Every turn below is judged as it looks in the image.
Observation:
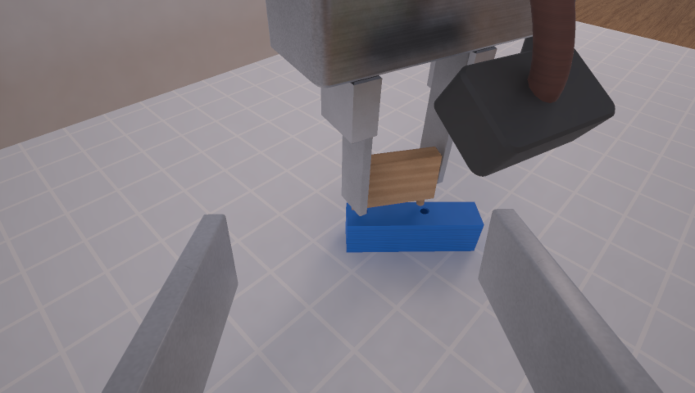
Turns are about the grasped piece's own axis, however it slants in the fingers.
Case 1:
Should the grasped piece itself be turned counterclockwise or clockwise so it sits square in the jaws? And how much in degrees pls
19° counterclockwise
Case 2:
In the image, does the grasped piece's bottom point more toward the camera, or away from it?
Away
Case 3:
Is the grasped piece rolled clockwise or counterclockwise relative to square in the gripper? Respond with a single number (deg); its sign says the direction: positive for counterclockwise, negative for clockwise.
-19
